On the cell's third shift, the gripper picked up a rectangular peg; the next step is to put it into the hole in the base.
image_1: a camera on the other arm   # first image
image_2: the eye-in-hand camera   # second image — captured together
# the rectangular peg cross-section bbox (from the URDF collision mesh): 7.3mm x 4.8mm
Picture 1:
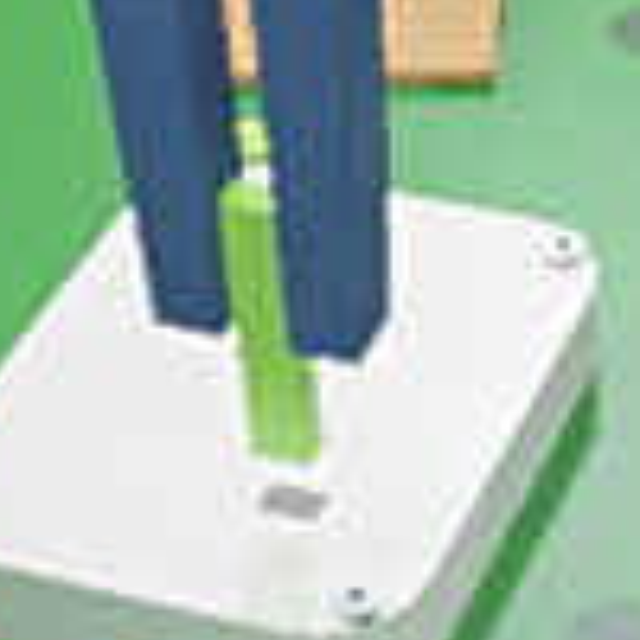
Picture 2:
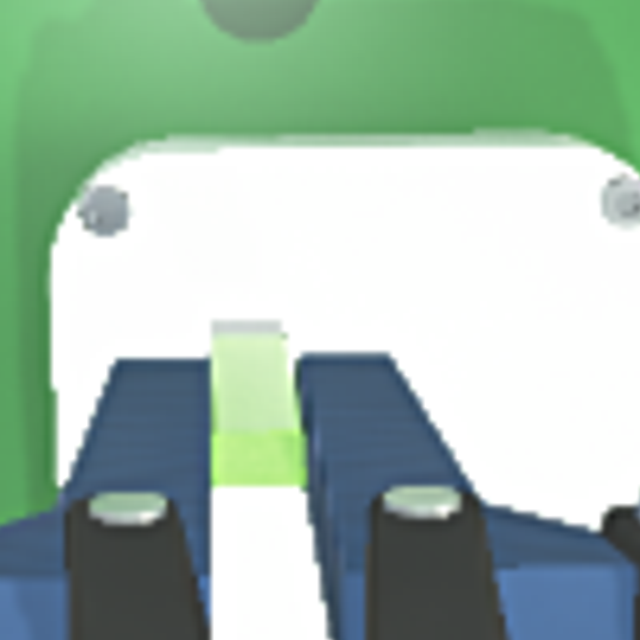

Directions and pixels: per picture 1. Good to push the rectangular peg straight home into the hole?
Yes. It's lined up and straight, so slide it straight in.
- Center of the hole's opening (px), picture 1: x=293, y=501
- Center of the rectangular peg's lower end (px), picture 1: x=288, y=449
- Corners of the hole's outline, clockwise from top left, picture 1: x=271, y=479, x=334, y=493, x=315, y=524, x=251, y=510
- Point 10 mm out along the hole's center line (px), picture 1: x=285, y=433
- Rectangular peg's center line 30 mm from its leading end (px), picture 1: x=262, y=230
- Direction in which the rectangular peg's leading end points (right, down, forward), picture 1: [0.03, 0.82, 0.57]
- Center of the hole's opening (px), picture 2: x=247, y=342
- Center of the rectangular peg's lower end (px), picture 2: x=248, y=360
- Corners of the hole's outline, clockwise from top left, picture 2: x=207, y=316, x=286, y=315, x=286, y=367, x=208, y=368
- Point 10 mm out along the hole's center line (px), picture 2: x=249, y=365
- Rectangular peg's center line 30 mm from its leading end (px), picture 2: x=257, y=445
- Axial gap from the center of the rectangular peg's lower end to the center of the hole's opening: 7.5 mm
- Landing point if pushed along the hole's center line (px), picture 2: x=247, y=343
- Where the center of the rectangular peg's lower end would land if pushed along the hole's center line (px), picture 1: x=293, y=500
